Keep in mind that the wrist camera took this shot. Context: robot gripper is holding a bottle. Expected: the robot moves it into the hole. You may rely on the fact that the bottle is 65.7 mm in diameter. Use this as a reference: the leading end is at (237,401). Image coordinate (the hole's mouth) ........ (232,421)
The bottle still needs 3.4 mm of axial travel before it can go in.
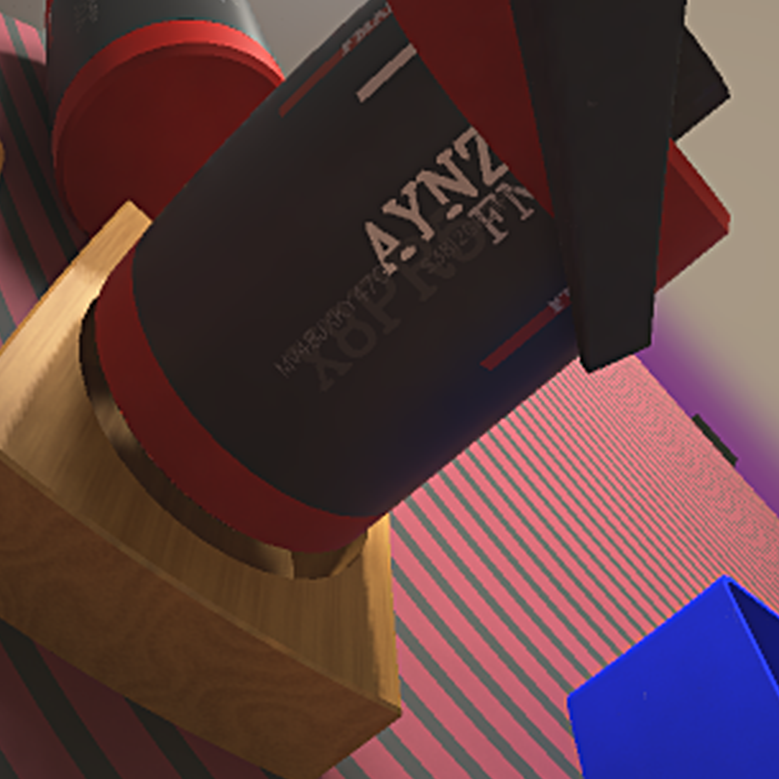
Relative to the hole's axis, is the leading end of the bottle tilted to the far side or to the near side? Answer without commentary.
Far side
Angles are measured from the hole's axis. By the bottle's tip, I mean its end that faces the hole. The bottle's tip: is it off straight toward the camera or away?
Away, by 3°.
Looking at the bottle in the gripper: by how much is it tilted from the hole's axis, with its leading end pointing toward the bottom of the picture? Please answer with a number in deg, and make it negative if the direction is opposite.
-2
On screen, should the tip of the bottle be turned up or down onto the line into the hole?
down
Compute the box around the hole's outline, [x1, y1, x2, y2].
[78, 282, 367, 579]
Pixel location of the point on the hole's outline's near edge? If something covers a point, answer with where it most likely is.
(159,504)
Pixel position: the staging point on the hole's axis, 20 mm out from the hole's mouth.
(298,351)
